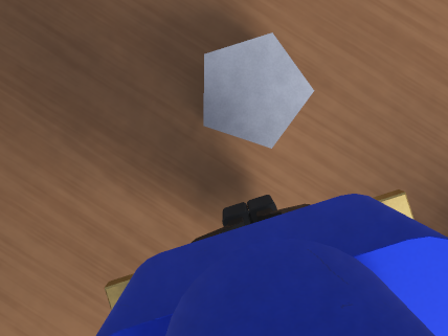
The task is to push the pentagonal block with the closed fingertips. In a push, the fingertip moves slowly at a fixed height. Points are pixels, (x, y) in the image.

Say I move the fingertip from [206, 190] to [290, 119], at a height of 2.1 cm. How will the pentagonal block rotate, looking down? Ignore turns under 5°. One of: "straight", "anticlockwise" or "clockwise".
anticlockwise
